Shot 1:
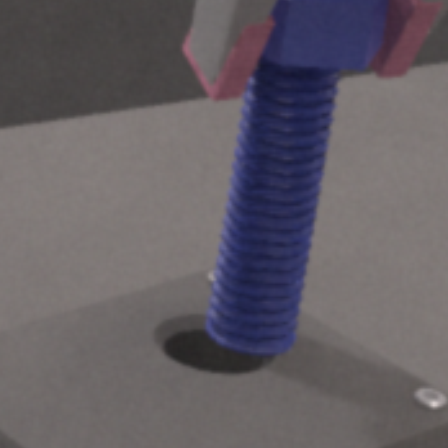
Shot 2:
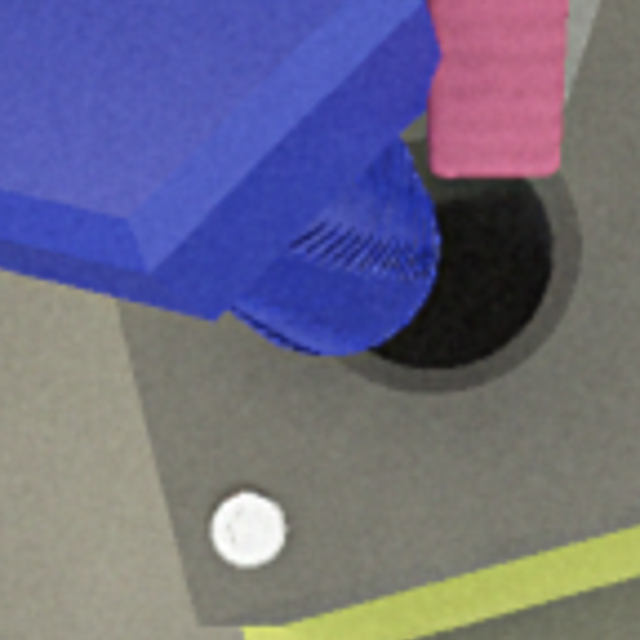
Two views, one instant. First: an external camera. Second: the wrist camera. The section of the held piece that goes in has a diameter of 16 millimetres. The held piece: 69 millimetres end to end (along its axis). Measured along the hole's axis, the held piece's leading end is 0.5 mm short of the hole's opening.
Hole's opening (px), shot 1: (213, 343)
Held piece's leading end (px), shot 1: (249, 335)
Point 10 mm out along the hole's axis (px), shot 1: (220, 292)
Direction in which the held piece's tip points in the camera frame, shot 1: [-0.10, 0.96, 0.26]
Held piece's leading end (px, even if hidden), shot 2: (332, 251)
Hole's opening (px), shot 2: (433, 247)
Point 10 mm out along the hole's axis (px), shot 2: (424, 218)
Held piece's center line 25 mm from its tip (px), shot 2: (268, 171)
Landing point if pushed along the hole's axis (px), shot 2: (333, 252)
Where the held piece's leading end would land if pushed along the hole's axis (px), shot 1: (249, 338)
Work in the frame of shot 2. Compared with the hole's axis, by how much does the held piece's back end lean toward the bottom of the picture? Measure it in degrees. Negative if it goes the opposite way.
0
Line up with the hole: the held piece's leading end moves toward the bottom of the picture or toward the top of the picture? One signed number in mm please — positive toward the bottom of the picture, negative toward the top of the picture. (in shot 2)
0
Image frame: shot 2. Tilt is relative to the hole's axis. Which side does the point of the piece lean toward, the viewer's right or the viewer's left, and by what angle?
The viewer's right, 3°
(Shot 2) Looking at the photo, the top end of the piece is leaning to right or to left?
left
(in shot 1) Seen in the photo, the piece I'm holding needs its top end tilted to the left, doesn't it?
Yes
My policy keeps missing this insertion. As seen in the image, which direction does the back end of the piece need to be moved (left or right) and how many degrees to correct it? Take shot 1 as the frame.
Left, 2 degrees
